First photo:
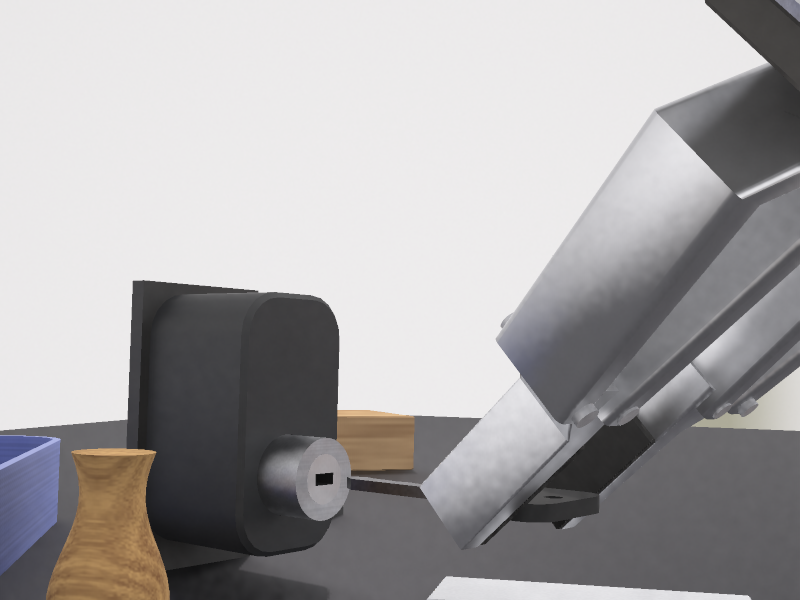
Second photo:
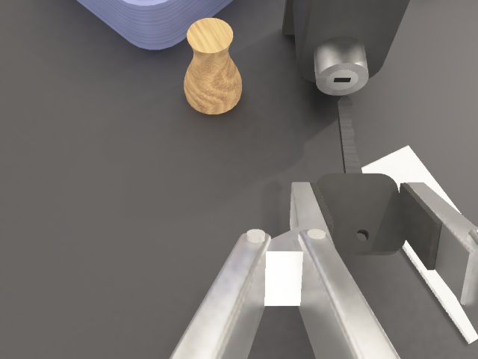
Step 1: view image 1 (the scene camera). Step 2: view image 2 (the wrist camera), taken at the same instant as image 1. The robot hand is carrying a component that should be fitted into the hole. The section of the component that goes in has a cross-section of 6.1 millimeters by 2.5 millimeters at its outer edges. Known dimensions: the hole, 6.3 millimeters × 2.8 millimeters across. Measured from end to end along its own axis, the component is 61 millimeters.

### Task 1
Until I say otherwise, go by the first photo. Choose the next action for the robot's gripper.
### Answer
It's lined up and straight, so slide it straight in.
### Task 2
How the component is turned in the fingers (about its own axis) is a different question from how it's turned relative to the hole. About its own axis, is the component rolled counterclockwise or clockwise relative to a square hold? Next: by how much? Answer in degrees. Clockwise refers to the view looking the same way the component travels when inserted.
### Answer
0 degrees
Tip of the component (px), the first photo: [349, 482]
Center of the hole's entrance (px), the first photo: [324, 479]
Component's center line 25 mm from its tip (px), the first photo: [434, 492]
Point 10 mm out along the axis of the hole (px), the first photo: [355, 482]
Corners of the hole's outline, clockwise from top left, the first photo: [315, 474], [333, 472], [332, 484], [315, 486]
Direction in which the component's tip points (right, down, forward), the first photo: [-0.79, 0.01, 0.62]
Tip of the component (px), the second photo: [344, 97]
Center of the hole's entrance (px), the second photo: [342, 80]
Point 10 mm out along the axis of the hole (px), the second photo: [344, 101]
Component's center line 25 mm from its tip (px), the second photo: [351, 155]
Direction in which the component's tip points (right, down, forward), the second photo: [-0.01, -0.90, 0.45]
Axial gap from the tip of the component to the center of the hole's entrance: 8 mm
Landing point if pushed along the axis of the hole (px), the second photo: [342, 80]
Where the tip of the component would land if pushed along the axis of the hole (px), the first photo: [324, 479]
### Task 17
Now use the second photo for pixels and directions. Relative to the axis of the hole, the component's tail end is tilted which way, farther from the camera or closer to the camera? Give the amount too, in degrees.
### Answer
0 degrees
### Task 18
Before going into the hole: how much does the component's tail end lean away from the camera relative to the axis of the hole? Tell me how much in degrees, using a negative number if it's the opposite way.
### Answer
0
